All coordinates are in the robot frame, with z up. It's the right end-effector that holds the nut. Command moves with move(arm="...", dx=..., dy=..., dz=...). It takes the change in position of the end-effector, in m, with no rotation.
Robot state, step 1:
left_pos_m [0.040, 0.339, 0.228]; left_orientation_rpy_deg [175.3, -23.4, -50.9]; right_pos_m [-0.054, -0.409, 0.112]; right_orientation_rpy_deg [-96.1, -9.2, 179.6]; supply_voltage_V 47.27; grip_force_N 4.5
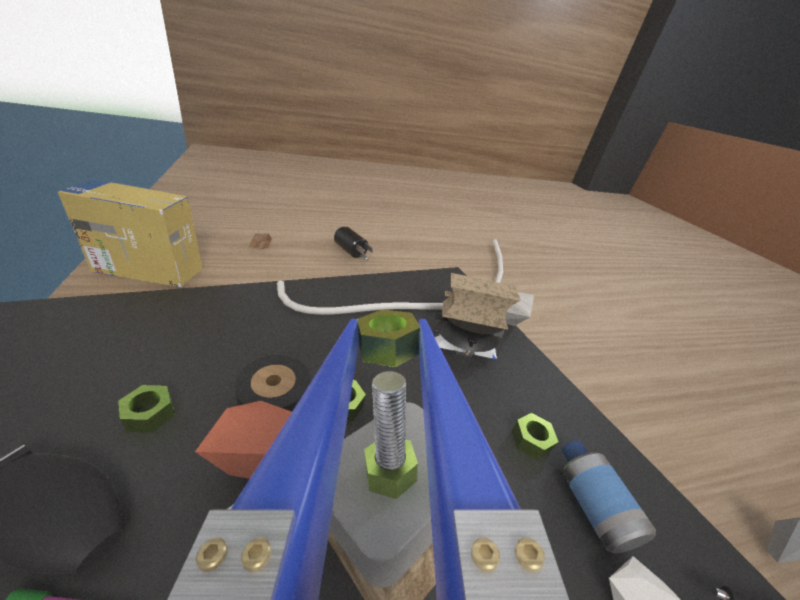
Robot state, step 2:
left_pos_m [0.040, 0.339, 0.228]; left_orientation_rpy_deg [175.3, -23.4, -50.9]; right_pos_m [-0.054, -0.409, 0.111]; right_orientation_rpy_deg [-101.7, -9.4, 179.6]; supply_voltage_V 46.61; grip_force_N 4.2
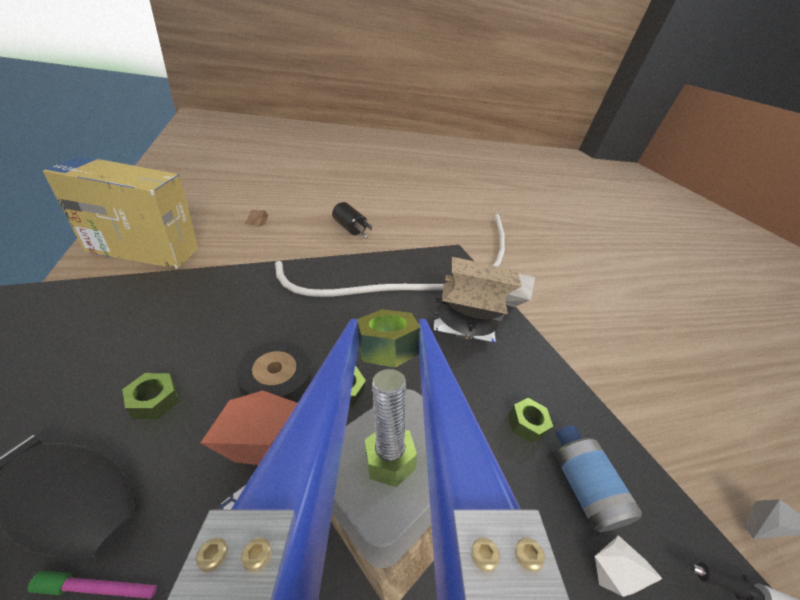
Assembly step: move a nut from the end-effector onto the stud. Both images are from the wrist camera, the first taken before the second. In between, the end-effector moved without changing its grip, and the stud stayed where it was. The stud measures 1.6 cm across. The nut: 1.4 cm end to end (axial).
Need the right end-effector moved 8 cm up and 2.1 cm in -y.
move(arm="right", dx=0.000, dy=-0.021, dz=0.080)
